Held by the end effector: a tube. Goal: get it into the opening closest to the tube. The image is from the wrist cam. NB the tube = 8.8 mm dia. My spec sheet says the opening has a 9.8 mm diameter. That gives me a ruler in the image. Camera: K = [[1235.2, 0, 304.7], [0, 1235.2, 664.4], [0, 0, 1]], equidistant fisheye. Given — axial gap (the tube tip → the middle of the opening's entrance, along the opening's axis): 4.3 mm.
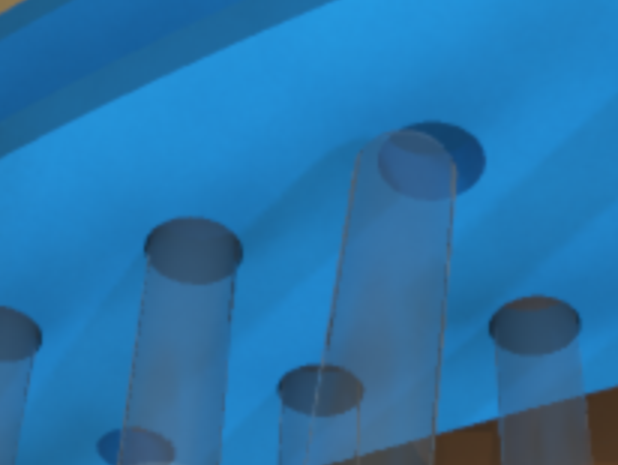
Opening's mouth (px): (431, 162)
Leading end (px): (406, 165)
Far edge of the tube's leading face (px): (407, 200)
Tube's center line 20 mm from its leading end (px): (385, 329)
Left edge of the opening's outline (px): (377, 163)
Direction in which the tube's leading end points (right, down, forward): [0.13, -0.88, 0.46]
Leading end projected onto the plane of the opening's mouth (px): (405, 134)
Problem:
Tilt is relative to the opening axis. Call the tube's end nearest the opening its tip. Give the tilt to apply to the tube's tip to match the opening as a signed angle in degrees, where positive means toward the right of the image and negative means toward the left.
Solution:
-5°
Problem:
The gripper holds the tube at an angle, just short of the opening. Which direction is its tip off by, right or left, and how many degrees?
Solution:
Right, 5 degrees
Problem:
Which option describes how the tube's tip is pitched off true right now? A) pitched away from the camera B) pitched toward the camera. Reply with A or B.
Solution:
A
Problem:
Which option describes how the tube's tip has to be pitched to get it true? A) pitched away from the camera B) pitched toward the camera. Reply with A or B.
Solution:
B
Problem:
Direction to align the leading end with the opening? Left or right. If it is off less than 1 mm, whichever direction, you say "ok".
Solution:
Right
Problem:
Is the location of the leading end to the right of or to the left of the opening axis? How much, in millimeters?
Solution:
2 mm left
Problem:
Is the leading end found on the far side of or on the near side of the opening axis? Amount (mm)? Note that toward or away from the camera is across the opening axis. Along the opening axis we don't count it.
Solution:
3 mm to the near side
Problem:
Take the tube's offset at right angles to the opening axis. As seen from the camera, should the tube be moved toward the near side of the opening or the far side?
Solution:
far
